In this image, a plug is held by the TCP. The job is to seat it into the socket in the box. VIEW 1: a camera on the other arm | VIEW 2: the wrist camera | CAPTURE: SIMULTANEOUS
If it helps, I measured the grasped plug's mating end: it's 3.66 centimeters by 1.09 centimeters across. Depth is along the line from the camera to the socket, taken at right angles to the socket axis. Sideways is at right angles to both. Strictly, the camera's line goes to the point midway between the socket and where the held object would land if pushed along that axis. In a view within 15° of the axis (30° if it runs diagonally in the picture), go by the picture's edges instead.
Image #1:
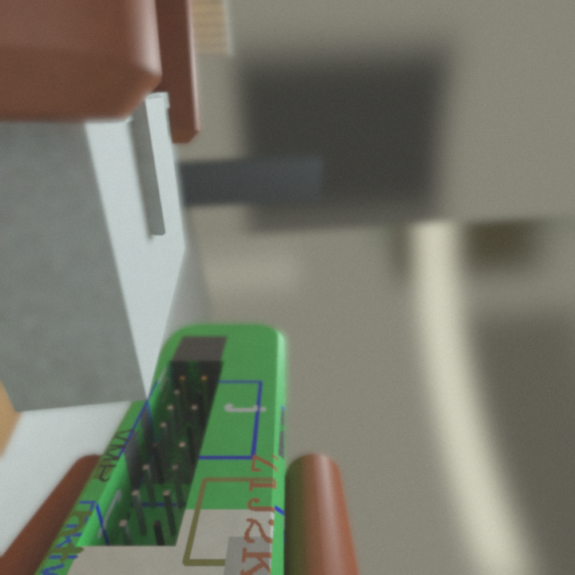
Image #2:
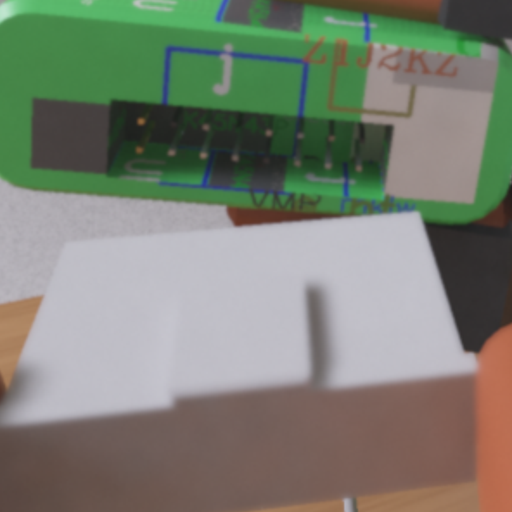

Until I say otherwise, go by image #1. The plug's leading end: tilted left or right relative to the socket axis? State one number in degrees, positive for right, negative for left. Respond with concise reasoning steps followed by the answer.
Leading end at [129, 304]
20 mm back along its center line: [93, 140]
If it were straight, that would be at [99, 139]
The difference has a component of 6.0 px left
At about 10.27 px/mm, that's 6.0 / 10.27 = 0.6 mm
Its tail end leans asin(0.6 / 20) = 2° that way, so its leading end points right
Answer: 2
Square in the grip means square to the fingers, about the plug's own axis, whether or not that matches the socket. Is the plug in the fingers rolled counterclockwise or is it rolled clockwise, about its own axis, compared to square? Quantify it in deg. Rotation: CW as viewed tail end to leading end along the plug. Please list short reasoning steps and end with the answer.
Across its leading end, its midline runs from [85, 307] to [172, 301]
Square in the fingers, that would run from [84, 308] to [173, 301]
So it's rolled about 2° clockwise
Answer: Clockwise, 2°
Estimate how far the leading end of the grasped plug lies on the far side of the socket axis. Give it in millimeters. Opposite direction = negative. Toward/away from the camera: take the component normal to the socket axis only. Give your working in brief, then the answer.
Image #1: leading end at [129, 304], socket at [171, 427]
Image #2: leading end at [250, 269], socket at [251, 150]
Let g be the gap along the axis, d the offset away from image #1's camera, and s the offset to the right in image #1
s ≈ -2.8 mm
In image #1 it looks 16.1 mm out along the axis: 0.75 g + 0.66 d + 0.02 s = 16.1
In image #2 it looks 2.3 mm across the axis (right is positive): -0.88 d - 0.47 s = 2.3
Solving: g = 22.5 mm, d = -1.1 mm
Answer: -1.1
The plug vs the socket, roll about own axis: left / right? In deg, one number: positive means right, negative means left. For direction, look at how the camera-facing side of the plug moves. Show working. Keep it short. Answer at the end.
Across its leading end, its midline runs from [85, 307] to [172, 301]
Matched to the socket, that would run from [87, 304] to [171, 304]
So it's rolled about 8° right
Answer: 8
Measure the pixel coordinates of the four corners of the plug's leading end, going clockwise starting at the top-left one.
[120, 253], [185, 249], [147, 402], [16, 415]
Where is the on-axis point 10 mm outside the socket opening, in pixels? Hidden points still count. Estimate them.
[163, 374]
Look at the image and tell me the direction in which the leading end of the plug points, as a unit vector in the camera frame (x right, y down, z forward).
[0.00, 0.89, 0.46]
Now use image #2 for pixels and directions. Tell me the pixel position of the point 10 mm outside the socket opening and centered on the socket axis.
[243, 189]
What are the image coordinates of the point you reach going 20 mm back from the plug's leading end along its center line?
[245, 414]
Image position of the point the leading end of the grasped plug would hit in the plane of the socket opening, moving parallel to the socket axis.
[266, 166]
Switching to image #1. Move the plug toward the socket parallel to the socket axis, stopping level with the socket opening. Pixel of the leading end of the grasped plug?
[153, 437]
